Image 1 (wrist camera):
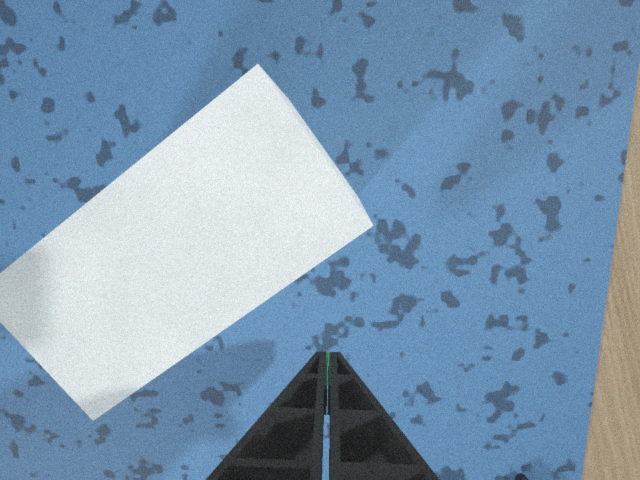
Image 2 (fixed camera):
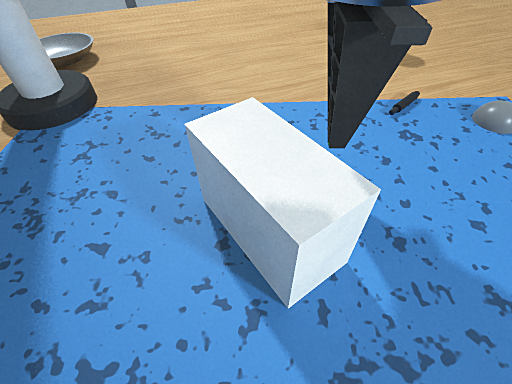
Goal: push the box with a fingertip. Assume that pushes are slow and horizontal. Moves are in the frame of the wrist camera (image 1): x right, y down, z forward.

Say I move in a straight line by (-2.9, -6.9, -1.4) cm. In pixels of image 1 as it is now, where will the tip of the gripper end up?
(238, 162)

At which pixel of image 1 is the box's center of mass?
(206, 234)

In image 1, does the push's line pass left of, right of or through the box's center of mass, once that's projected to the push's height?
Right of it

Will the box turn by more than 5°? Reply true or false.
true
